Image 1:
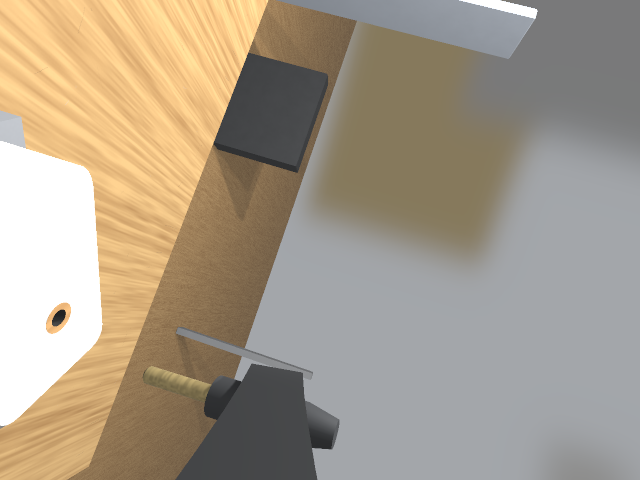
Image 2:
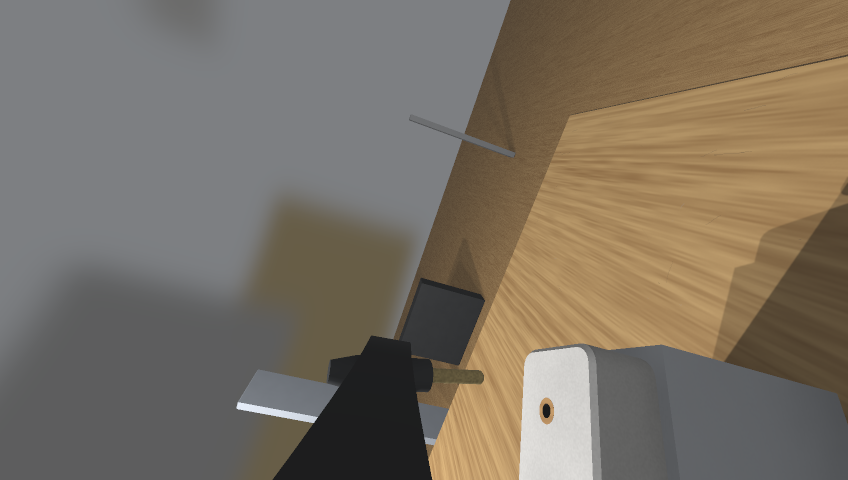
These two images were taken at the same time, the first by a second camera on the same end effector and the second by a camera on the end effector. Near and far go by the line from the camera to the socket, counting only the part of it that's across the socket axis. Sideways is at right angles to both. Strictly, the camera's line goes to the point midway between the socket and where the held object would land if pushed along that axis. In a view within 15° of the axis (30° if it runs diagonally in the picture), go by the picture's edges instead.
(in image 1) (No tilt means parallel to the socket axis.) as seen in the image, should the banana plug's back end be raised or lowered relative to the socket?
it should be lowered.
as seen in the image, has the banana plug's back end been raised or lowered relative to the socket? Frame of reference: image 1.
it's been raised.
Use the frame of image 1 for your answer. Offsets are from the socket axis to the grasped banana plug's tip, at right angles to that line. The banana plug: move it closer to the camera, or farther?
Closer
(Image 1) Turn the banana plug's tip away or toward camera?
toward
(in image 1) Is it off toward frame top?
No
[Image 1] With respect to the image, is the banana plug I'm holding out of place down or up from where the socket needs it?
down
